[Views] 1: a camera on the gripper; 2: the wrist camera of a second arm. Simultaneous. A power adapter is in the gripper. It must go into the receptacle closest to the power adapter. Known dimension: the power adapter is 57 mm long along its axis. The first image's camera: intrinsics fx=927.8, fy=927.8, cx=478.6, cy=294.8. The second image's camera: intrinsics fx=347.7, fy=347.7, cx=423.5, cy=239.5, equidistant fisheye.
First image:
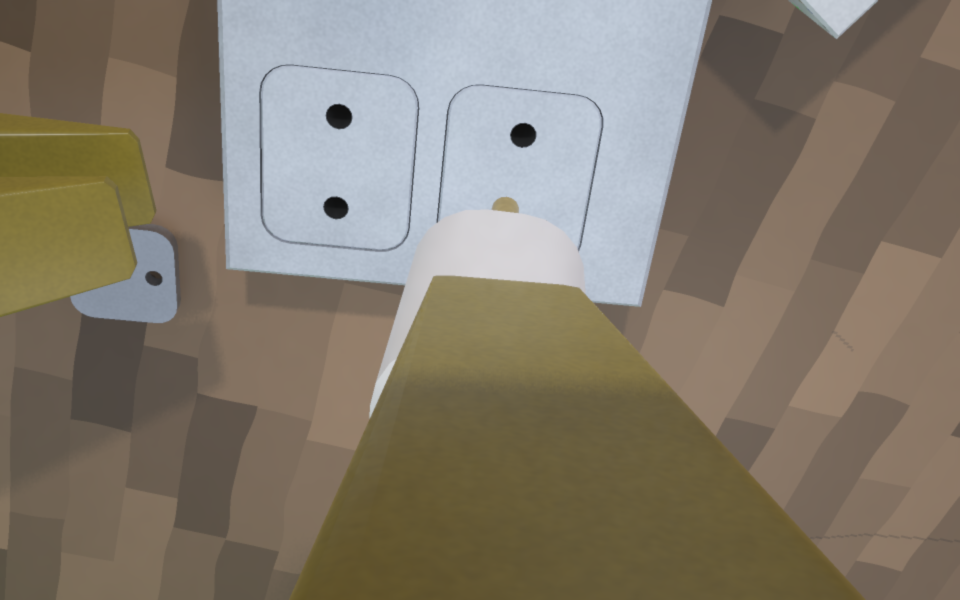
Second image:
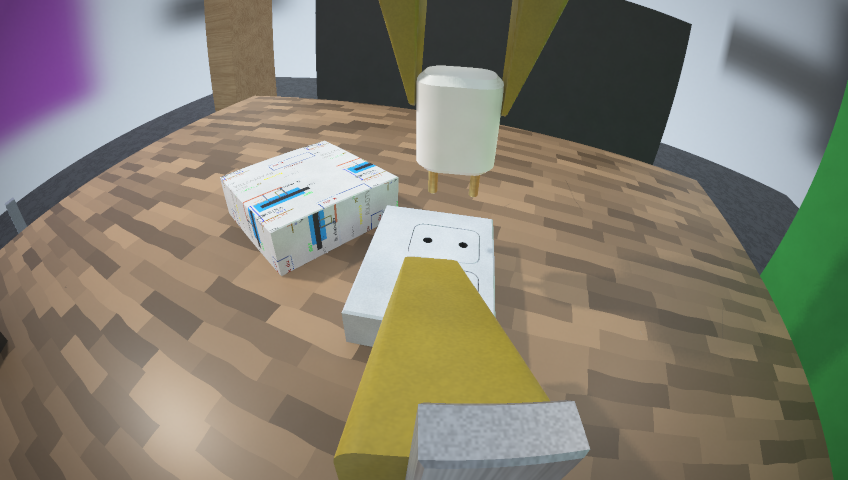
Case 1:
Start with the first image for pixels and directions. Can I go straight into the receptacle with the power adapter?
Not yet. Swing the power adapter's rear end 4° right and 3° farther from the camera, pivoting on its leading end. Shift the power adapter 4.3 mm right. Then slide it straight in.
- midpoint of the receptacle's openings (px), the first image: [516, 181]
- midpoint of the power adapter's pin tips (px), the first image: [499, 261]
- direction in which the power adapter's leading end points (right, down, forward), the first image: [0.07, -0.47, 0.88]
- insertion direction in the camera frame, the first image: [-0.01, -0.51, 0.86]
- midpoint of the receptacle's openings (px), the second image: [445, 242]
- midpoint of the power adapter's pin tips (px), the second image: [452, 193]
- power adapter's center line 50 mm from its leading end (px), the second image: [460, 89]
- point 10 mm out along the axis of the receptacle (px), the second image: [447, 227]
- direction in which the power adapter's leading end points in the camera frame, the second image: [-0.01, 0.75, 0.66]
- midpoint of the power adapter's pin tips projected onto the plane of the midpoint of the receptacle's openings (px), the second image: [445, 247]
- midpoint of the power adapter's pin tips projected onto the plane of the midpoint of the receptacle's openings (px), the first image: [494, 181]
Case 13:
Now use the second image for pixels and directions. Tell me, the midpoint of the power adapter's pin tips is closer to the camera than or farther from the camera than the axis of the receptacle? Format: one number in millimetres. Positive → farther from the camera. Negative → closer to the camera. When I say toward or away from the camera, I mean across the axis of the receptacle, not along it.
-4.3
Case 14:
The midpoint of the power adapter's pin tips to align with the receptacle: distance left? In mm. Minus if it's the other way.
+0.5
